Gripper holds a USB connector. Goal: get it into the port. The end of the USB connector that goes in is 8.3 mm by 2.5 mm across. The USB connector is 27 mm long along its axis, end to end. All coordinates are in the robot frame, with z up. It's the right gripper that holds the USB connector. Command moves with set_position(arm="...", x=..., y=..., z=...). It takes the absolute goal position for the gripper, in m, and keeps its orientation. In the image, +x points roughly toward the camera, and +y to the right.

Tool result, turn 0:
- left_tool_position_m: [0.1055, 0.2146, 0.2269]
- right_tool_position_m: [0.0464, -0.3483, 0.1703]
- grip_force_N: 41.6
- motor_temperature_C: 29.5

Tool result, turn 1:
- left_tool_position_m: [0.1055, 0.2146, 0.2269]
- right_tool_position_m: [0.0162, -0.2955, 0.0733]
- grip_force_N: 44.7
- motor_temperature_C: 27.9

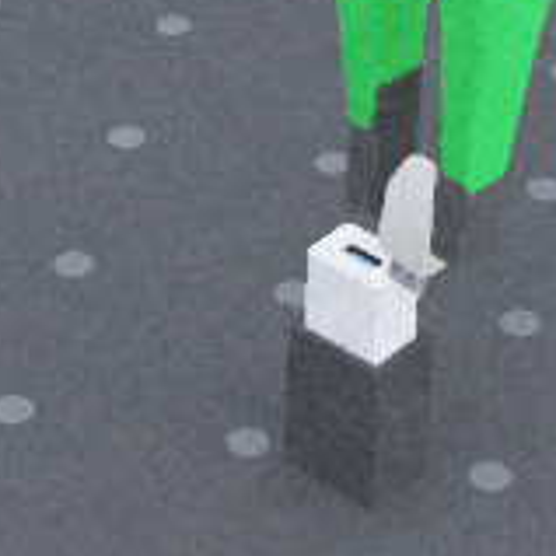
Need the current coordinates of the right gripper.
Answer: [0.0162, -0.2955, 0.0733]
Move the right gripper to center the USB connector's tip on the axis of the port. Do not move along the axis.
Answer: set_position(arm="right", x=-0.0003, y=-0.3045, z=0.0733)
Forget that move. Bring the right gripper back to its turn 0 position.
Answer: set_position(arm="right", x=0.0464, y=-0.3483, z=0.1703)
